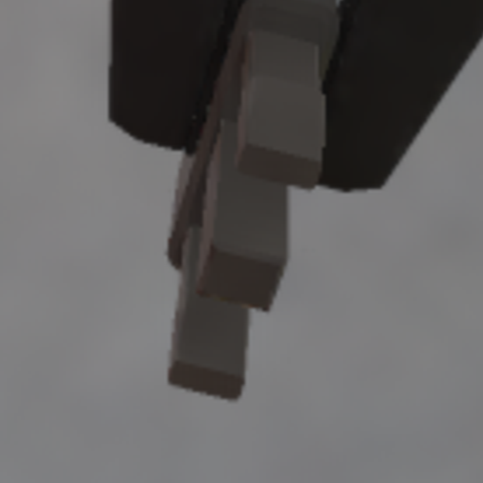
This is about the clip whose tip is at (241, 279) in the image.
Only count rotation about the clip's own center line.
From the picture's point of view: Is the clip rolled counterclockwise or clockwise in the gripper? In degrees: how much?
Clockwise, 1°
